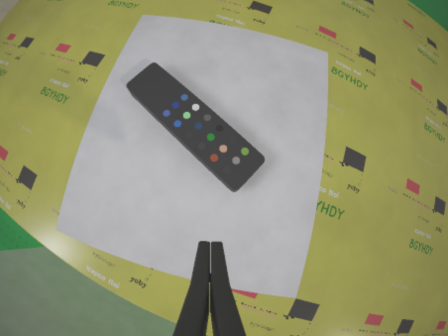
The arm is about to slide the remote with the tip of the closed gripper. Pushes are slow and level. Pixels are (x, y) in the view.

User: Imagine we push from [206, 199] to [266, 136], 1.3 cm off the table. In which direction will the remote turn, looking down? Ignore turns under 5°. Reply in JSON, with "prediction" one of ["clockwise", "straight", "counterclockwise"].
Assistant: {"prediction": "counterclockwise"}
